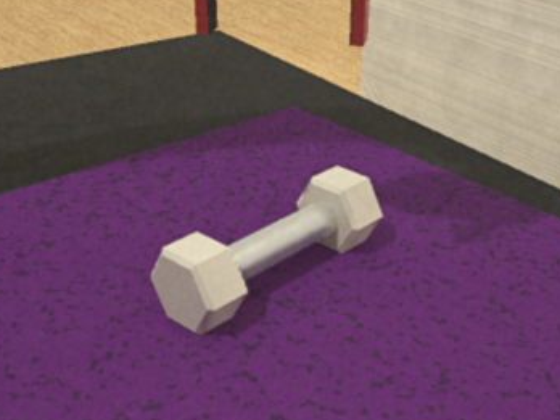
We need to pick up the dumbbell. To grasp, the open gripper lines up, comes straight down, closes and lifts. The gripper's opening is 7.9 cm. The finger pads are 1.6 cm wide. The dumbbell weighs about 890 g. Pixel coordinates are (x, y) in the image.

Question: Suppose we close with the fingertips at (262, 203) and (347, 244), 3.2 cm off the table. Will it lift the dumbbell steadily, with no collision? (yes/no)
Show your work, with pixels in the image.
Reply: Way in: clear.
The fingers overlap it by 0.5 cm from their tips.
They meet a corner or a slope.
That's too steep for friction to hold.
Answer: no
